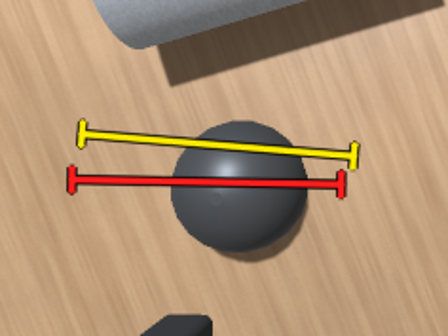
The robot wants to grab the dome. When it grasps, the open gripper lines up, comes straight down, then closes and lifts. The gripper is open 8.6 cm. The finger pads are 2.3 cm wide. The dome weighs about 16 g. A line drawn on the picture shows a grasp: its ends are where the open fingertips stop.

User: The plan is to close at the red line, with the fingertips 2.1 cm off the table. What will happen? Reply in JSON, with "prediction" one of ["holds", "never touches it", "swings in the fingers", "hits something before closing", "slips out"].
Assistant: {"prediction": "slips out"}
